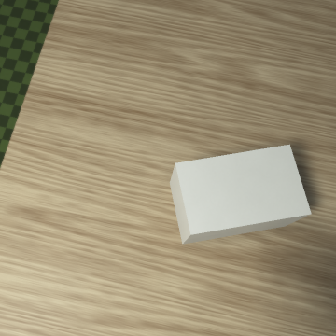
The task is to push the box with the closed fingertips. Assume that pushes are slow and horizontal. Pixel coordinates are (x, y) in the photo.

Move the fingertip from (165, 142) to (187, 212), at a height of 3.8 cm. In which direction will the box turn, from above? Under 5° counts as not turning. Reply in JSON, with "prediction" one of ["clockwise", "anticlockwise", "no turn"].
{"prediction": "anticlockwise"}

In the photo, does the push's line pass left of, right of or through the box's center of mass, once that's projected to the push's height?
Left of it

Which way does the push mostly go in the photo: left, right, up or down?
down
